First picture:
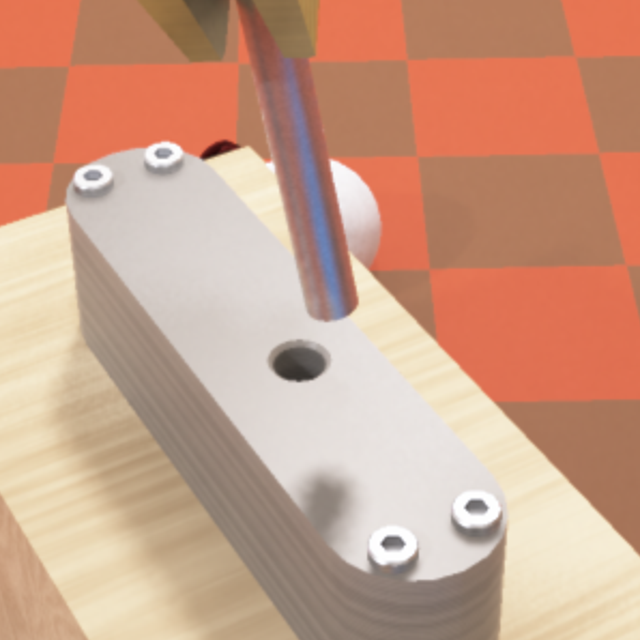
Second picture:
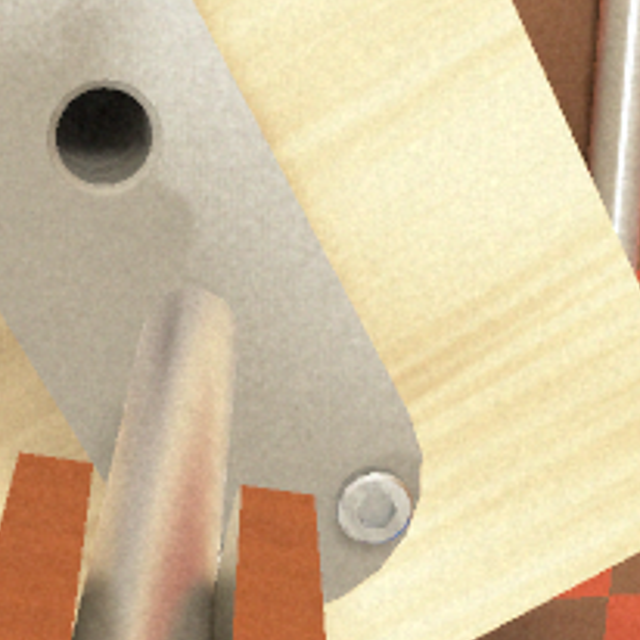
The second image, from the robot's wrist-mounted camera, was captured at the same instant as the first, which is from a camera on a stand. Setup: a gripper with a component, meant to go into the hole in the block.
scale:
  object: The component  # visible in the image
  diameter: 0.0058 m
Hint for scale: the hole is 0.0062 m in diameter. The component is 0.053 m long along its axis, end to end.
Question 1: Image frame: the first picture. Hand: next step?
Tilt the component's rear end 9° right, pivoting on its tip. Move the component 3.8 mm left and 8.1 mm away from the camera. Then push it straight in.
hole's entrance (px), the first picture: (299, 360)
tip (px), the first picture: (332, 304)
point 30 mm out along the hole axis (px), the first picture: (295, 148)
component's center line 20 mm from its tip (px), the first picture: (299, 152)
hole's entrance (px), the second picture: (105, 139)
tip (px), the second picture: (190, 335)
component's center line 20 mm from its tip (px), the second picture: (172, 447)
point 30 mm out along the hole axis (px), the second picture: (153, 279)
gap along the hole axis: 15.0 mm
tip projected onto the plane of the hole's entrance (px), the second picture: (163, 262)
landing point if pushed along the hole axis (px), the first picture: (333, 407)

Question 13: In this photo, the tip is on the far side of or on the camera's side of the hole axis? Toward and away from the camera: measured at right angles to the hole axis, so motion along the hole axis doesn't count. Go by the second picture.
far side

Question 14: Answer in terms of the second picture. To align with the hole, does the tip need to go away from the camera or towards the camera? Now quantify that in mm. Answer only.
8.9 mm towards

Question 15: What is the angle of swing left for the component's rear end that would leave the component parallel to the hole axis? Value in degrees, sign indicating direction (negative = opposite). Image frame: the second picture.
-8
